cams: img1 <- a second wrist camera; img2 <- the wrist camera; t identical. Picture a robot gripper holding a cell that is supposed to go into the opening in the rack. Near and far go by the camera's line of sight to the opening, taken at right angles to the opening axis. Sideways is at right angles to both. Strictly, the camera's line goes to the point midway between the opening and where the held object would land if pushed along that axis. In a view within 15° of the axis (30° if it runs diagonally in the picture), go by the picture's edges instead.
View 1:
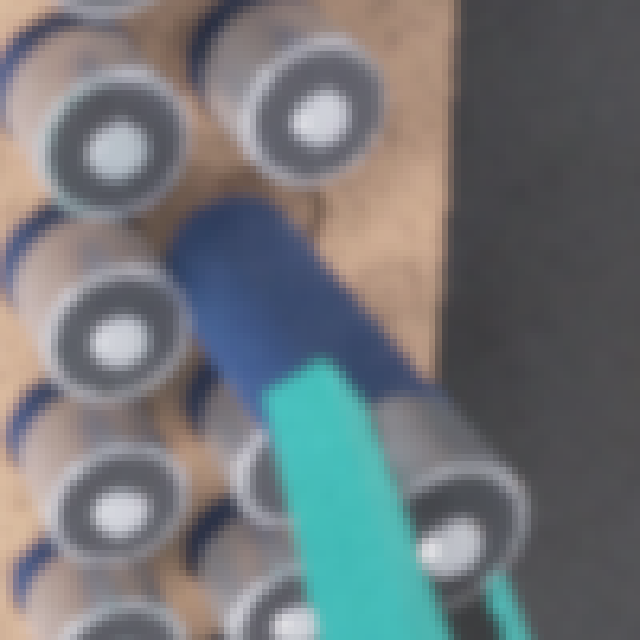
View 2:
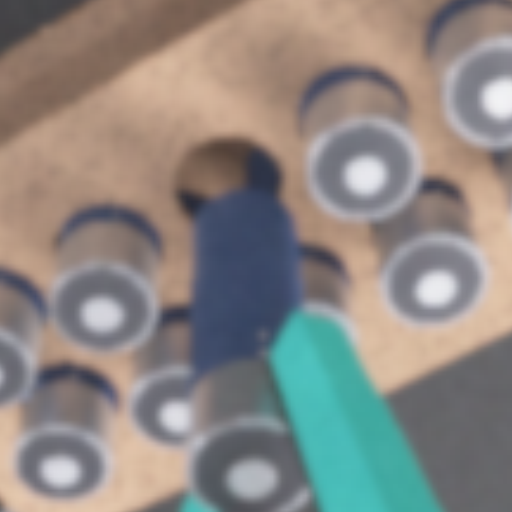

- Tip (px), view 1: [229, 257]
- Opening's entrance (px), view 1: [255, 231]
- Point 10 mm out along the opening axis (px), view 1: [292, 276]
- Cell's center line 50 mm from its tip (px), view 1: [448, 542]
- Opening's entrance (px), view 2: [228, 185]
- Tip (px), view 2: [244, 233]
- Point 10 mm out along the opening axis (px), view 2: [229, 222]
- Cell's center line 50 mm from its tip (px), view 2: [251, 473]
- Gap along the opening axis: 5.3 mm
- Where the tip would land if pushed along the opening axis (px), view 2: [243, 213]
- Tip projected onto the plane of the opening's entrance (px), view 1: [210, 234]
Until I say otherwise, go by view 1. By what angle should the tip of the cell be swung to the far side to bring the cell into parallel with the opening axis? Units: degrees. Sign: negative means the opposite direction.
0
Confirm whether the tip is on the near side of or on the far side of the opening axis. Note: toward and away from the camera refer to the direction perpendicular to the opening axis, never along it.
Near side
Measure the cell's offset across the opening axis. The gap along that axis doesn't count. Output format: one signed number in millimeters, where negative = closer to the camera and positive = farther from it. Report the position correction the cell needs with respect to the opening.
3.2
